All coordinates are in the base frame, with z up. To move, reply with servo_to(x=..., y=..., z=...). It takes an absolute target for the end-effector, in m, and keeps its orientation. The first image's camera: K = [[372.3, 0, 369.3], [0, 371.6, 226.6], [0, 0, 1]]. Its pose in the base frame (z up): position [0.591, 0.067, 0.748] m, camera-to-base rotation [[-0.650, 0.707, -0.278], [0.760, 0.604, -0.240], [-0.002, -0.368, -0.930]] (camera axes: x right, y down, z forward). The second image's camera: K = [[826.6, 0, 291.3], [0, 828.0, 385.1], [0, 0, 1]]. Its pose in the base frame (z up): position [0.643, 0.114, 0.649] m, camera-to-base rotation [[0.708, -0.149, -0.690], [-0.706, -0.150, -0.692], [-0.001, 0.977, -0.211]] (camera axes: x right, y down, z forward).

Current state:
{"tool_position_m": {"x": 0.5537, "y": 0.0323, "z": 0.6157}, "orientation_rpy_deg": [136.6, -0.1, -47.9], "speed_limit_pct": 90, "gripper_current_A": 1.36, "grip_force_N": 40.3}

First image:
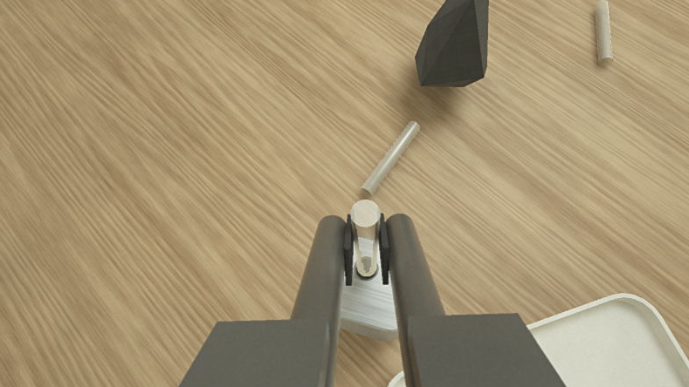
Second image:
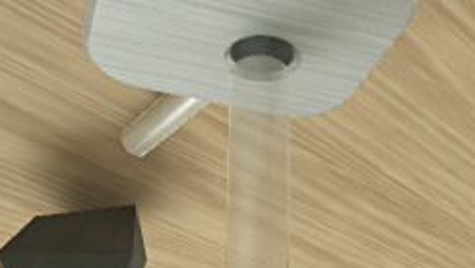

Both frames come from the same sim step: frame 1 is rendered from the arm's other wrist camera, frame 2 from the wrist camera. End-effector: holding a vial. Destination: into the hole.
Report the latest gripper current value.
1.36 A
